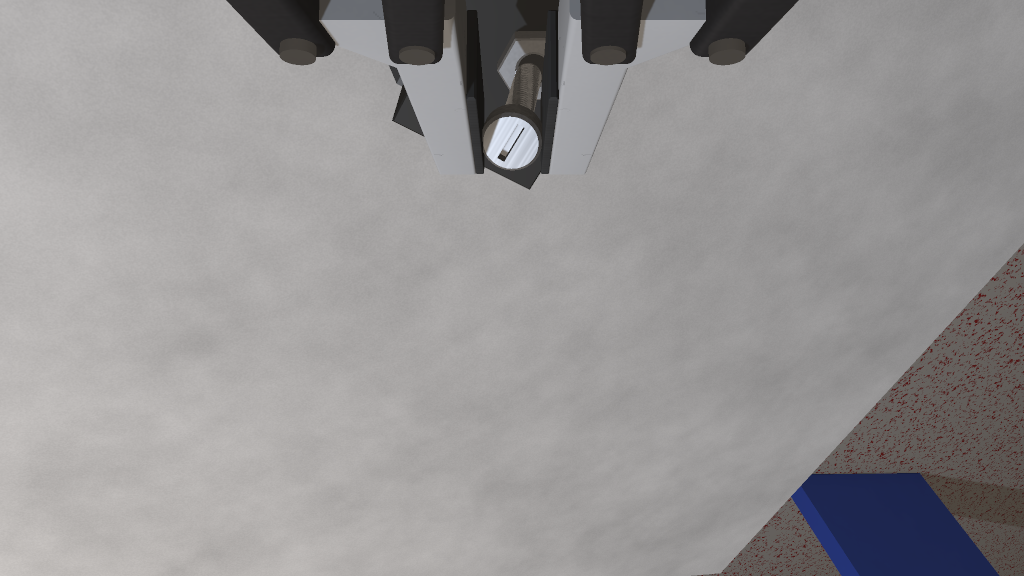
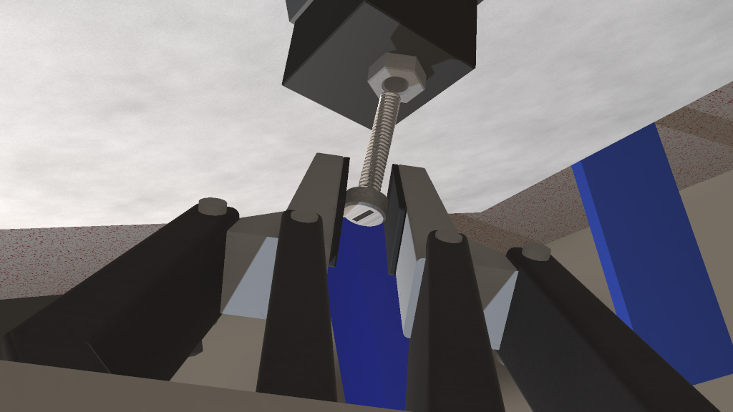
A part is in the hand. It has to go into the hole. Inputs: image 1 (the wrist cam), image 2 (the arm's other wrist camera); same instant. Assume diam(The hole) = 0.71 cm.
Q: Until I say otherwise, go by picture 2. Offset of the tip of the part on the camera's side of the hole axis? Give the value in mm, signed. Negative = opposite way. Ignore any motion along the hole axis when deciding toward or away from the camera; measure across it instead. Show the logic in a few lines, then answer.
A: Picture 2: tip at [390, 97], hole at [396, 86]
Picture 1: tip at [528, 75], hole at [533, 70]
Let g be the gap along the axis, d the offset away from picture 2's camera, and s the offset to the right in picture 2
s ≈ -1.2 mm
In picture 2 it looks 3.2 mm out along the axis: 0.77 g + 0.63 d = 3.2
In picture 1 it looks 1.0 mm out along the axis: 0.33 g + 0.94 d - 0.01 s = 1.0
Solving: g = 4.6 mm, d = -0.6 mm
So: 0.6

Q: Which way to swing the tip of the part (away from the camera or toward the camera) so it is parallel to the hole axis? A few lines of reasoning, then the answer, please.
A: Tip at [390, 97]
30 mm back along its center line: [369, 186]
If it were straight, that would be at [381, 190]
The difference has a component of 2.2 px toward the camera
At about 1.94 px/mm, that's 2.2 / 1.94 = 1.1 mm
Its rear end leans asin(1.1 / 30) = 2° that way, so its tip points away from the camera
So: toward

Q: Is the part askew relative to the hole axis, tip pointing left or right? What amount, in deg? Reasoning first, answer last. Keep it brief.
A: Tip at [390, 97]
30 mm back along its center line: [369, 186]
If it were straight, that would be at [381, 190]
The difference has a component of 11.3 px left
At about 3.9 px/mm, that's 11.3 / 3.9 = 2.9 mm
Its rear end leans asin(2.9 / 30) = 6° that way, so its tip points right
So: 6 deg right
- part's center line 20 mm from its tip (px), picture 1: [520, 107]
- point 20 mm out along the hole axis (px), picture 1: [535, 103]
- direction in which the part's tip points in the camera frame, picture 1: [0.10, -0.53, 0.84]
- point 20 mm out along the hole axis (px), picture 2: [390, 144]
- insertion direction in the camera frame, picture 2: [0.10, -0.88, 0.47]
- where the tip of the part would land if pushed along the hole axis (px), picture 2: [392, 84]
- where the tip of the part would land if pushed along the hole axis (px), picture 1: [528, 68]

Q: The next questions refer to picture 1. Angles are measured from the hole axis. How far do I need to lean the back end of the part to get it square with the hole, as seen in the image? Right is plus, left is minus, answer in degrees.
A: 6°

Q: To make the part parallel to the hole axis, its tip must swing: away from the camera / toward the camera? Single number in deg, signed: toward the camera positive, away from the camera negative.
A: 2

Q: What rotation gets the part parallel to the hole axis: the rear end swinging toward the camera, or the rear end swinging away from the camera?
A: away
